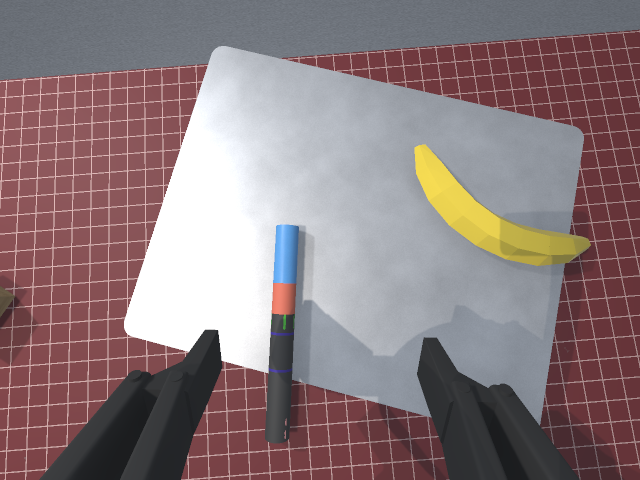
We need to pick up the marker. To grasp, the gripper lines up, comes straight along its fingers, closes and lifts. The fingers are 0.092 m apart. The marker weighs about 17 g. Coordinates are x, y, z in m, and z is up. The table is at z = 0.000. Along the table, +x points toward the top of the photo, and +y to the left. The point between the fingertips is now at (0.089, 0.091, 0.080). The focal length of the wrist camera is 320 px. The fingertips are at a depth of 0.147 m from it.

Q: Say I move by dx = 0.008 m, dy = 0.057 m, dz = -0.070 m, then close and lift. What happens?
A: It's held firmly, and lifts cleanly.
